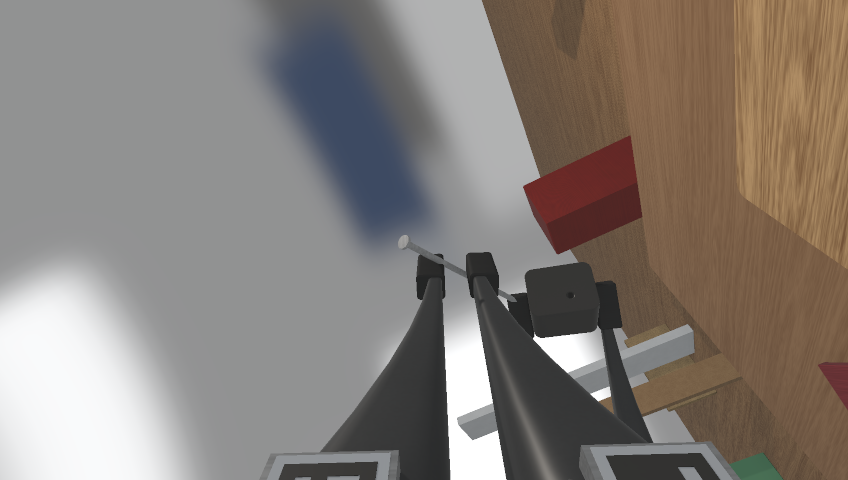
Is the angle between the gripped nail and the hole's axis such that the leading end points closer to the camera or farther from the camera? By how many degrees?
Farther, 5°

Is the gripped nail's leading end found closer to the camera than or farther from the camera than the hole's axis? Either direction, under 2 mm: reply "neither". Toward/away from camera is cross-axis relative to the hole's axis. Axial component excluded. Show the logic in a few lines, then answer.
Leading end at (516, 301), hole at (570, 295)
Gap along the axis ≈ 0.6 mm
Pushed straight in, it lands at (516, 302)
Its miss has a component of 2.0 px closer to the camera
Scale that way ≈ 2.16 px/mm
Offset = 2.0 / 2.16 = 0.9 mm
Final answer: neither
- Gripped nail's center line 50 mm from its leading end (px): (442, 262)
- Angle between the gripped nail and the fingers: 59°
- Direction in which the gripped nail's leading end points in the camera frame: [0.65, 0.36, 0.67]
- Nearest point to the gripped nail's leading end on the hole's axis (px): (570, 294)
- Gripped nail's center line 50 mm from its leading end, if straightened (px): (501, 236)
